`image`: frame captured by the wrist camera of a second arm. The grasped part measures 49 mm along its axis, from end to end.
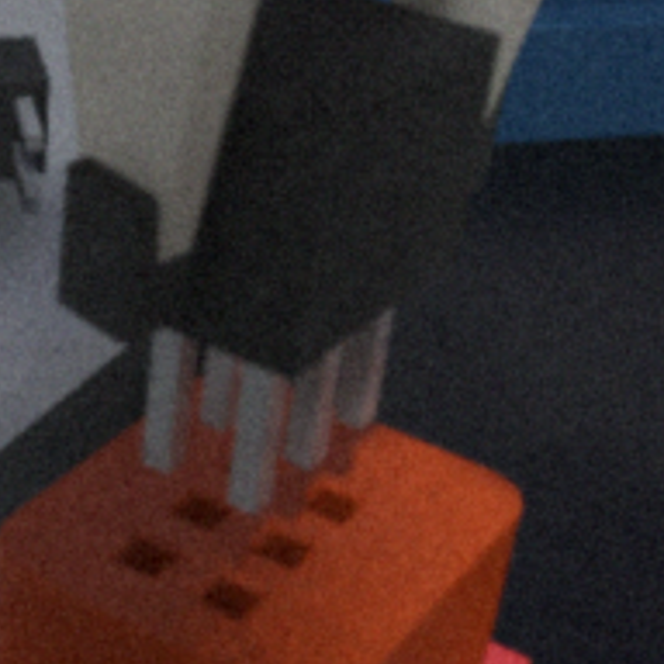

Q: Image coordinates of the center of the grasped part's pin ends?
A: (261, 439)

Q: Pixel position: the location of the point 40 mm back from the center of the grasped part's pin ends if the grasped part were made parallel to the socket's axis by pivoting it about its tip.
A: (300, 132)

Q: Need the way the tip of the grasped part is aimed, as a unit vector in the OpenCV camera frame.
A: [-0.06, 0.83, 0.56]

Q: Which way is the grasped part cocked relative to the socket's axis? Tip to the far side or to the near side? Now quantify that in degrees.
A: near side, 1 degree

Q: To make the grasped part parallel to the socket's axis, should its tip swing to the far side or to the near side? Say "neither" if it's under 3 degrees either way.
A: neither

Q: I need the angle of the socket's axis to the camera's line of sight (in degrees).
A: 53 degrees

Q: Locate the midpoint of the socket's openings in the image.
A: (242, 526)

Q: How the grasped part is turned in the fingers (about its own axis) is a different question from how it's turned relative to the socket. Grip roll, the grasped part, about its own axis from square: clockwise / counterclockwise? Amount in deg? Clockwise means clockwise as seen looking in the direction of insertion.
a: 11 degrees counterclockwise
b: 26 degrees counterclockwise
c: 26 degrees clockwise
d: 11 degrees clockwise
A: a

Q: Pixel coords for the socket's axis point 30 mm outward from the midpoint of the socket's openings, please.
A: (268, 317)

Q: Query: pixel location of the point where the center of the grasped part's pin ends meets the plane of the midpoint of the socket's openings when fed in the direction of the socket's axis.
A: (251, 519)

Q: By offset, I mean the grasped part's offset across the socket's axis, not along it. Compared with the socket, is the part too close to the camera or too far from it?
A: Too far

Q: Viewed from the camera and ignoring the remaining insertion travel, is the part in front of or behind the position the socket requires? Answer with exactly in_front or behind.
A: behind

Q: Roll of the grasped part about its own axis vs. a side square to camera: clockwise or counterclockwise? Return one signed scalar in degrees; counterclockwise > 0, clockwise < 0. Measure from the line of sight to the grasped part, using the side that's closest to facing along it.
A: -28

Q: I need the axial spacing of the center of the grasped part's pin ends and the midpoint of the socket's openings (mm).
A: 12.0 mm
